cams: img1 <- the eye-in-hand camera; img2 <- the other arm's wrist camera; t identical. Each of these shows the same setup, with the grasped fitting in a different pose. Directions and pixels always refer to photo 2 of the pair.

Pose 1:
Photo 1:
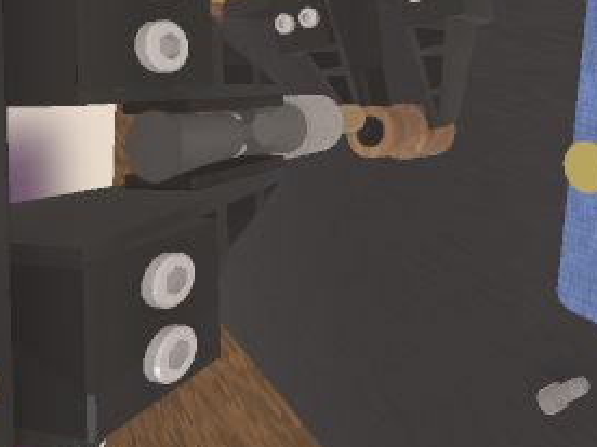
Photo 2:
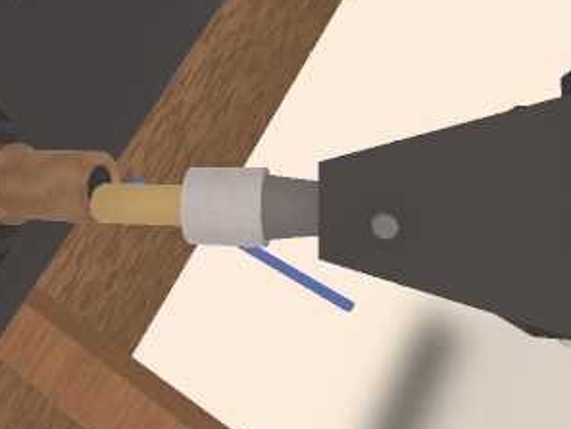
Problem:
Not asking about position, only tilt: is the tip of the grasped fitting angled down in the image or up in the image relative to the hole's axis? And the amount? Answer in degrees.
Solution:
1° down
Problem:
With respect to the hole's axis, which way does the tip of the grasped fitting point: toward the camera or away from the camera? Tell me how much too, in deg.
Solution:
5° toward
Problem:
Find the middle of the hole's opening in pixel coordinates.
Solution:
(100, 187)
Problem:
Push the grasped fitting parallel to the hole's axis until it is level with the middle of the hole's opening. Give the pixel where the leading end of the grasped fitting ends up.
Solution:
(87, 202)

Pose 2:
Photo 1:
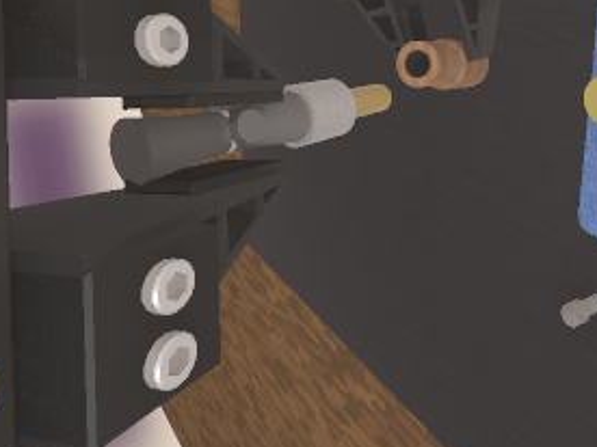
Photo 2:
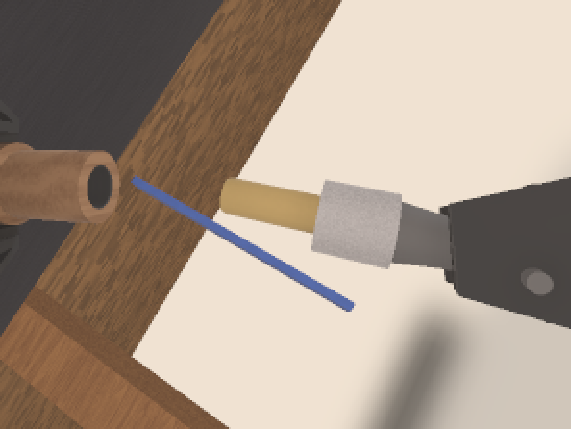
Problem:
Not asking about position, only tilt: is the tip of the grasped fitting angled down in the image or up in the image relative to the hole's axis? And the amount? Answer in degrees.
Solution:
10° up
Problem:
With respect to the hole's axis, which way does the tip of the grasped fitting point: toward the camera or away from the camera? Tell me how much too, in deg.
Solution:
4° toward
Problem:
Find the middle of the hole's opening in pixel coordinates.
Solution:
(100, 187)
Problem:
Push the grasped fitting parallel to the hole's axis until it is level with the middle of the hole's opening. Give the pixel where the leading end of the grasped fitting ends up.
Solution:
(123, 190)

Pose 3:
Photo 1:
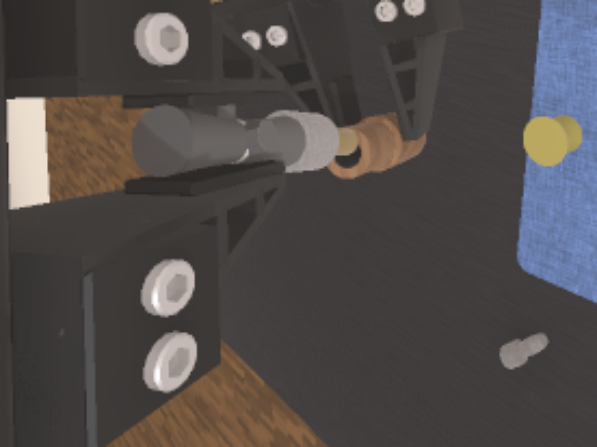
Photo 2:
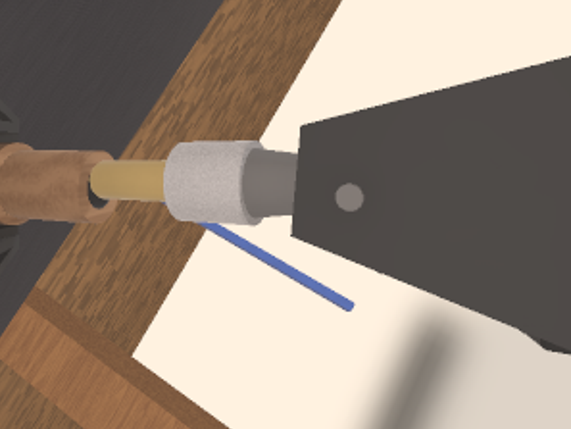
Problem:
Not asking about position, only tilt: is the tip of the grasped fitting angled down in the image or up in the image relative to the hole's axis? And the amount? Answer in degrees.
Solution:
0°
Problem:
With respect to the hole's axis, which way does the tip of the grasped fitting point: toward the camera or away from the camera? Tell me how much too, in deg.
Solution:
7° away
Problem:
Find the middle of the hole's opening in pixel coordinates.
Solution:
(100, 187)
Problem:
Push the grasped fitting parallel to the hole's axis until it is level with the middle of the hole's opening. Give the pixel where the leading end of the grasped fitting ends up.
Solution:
(91, 179)

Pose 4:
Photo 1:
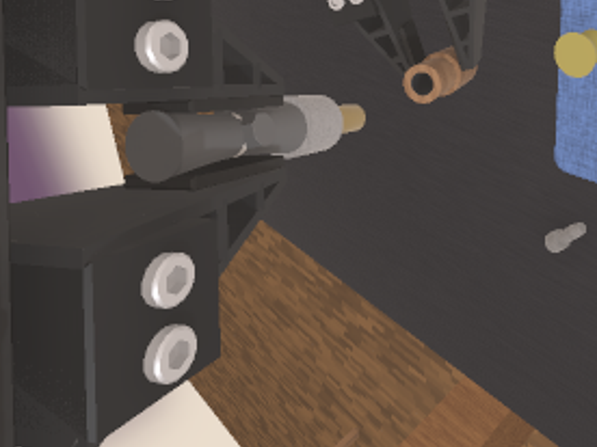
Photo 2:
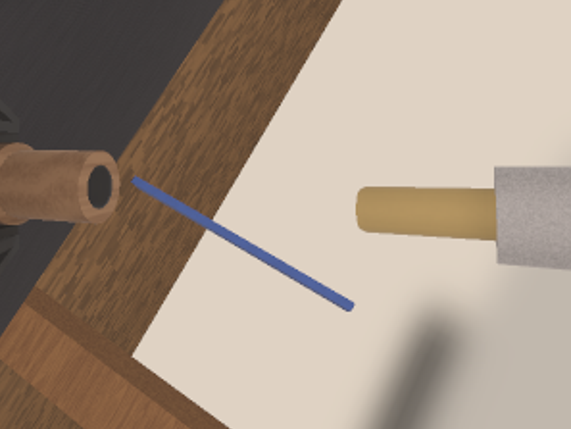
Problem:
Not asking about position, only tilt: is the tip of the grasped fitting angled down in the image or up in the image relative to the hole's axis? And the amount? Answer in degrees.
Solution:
0°
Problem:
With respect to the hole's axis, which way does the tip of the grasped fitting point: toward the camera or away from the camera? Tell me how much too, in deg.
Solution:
10° away
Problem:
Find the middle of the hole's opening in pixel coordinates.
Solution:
(100, 187)
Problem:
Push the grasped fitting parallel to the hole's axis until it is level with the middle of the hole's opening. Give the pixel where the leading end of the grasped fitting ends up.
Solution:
(100, 196)

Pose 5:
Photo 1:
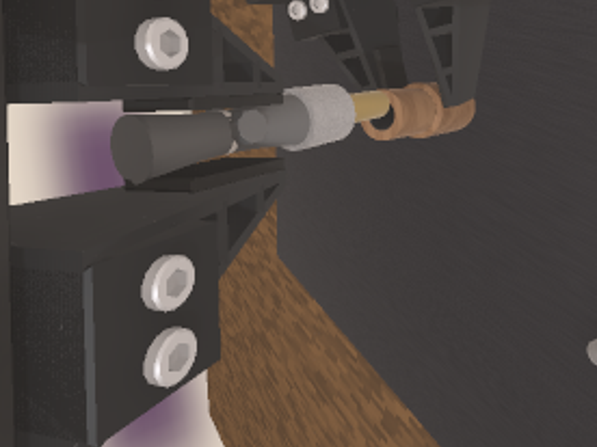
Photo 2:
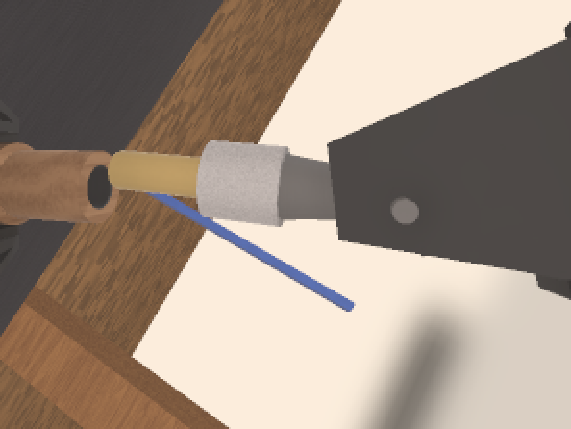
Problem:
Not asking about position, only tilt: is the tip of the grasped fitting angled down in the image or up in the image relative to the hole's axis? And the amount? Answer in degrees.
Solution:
4° up
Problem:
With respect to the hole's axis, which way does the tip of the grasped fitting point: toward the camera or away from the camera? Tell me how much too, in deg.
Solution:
3° toward
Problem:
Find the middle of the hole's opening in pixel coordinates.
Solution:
(100, 187)
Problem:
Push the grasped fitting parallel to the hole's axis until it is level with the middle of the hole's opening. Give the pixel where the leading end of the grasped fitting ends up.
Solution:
(91, 168)
